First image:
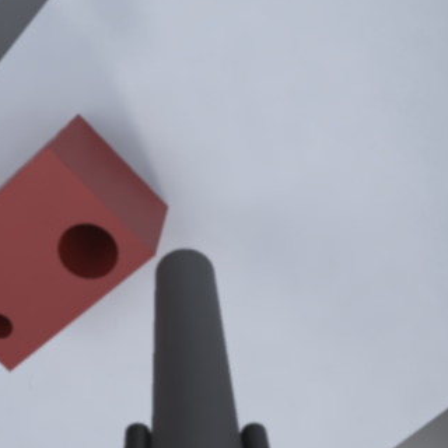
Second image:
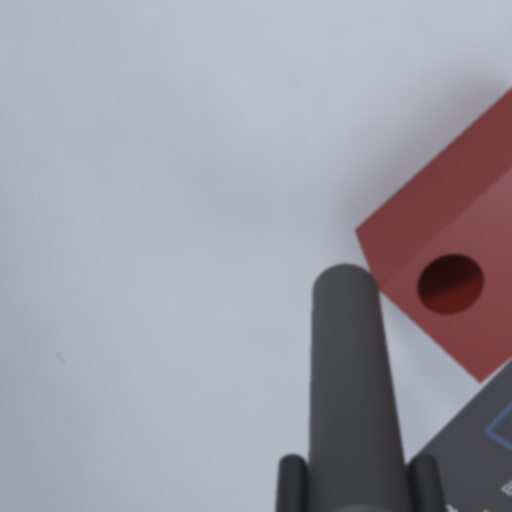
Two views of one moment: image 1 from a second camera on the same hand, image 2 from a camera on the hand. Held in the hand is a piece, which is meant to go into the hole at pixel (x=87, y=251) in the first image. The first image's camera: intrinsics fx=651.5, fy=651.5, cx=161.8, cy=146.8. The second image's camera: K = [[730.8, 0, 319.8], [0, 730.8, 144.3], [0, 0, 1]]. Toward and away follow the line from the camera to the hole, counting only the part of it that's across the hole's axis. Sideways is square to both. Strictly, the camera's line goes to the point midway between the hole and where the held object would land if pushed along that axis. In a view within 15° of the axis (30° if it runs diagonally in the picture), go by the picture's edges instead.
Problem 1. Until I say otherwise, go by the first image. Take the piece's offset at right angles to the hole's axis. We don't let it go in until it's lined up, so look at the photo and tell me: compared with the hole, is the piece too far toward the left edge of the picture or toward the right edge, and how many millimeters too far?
Toward the right edge, 31 mm
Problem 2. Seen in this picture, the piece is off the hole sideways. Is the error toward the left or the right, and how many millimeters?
Toward the right, 31 mm
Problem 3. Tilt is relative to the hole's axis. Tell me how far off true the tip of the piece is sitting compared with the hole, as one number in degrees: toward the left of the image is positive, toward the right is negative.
6°
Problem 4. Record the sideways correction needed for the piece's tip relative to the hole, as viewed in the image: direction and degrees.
Right, 6°
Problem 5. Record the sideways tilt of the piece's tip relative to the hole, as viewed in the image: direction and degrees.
Left, 6°
